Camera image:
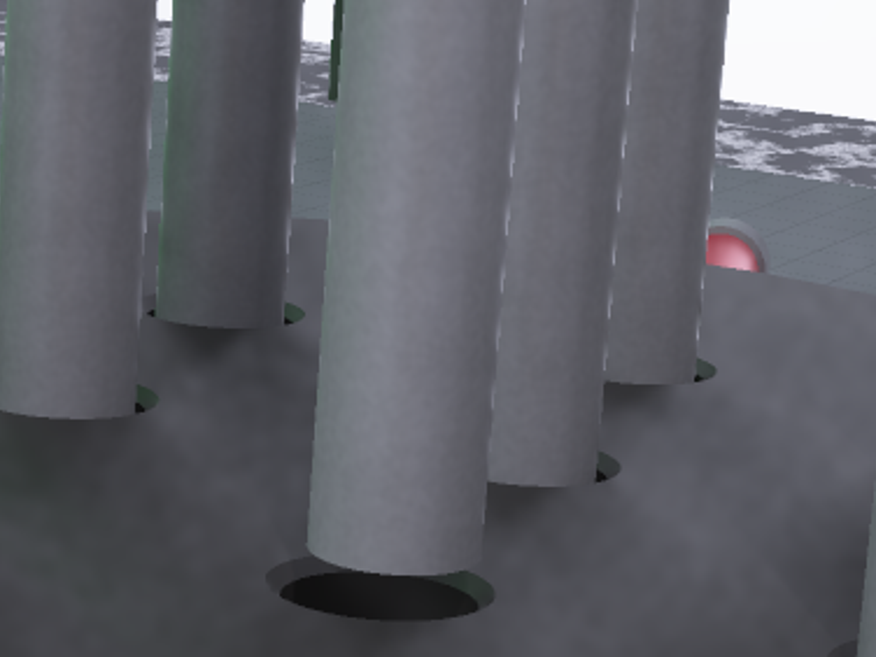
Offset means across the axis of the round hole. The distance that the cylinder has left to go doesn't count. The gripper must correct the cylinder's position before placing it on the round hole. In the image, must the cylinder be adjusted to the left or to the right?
To the left
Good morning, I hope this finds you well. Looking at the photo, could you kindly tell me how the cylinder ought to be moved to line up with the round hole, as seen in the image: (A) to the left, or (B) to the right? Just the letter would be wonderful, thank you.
A
